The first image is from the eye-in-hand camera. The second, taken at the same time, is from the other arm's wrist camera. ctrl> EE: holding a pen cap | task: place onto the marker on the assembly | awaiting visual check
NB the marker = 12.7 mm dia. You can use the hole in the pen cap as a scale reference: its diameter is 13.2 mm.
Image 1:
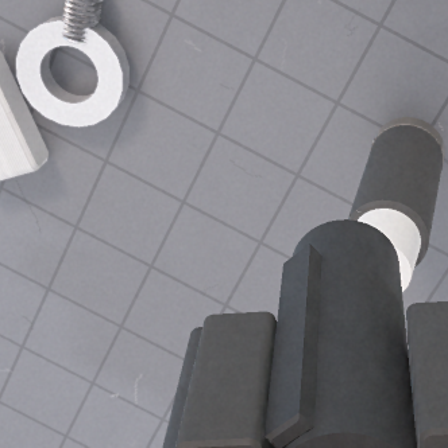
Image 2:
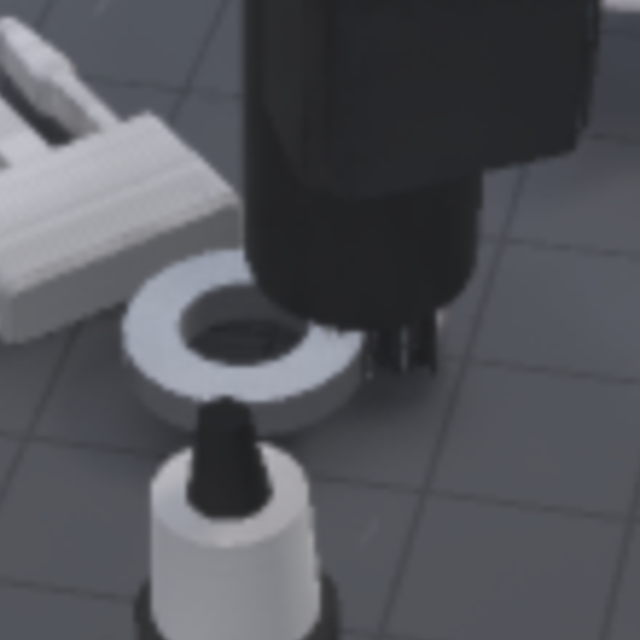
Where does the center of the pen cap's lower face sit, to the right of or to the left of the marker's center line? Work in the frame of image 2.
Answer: right
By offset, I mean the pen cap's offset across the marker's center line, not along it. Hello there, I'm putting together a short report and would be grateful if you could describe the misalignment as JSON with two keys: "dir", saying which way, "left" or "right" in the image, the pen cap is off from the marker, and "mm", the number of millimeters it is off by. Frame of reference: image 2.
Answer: {"dir": "right", "mm": 10.1}
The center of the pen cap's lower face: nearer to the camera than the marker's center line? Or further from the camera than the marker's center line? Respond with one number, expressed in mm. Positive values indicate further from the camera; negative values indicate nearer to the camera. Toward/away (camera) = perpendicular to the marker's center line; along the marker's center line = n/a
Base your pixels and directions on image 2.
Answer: +5.0
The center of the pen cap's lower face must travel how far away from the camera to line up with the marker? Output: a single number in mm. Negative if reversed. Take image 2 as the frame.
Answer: -5.0
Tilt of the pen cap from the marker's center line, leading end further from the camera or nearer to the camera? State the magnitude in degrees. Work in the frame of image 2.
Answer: further, 8.7°
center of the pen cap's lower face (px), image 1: (345, 266)
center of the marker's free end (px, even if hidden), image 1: (372, 294)
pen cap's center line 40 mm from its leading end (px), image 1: (345, 440)
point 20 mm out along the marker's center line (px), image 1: (354, 365)
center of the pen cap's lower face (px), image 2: (360, 247)
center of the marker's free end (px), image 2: (224, 413)
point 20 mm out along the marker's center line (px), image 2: (209, 188)
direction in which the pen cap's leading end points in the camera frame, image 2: [-0.01, 0.65, 0.76]
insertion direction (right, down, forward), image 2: [0.03, 0.75, 0.66]
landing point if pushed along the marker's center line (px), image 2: (363, 362)
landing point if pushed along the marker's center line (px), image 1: (355, 234)
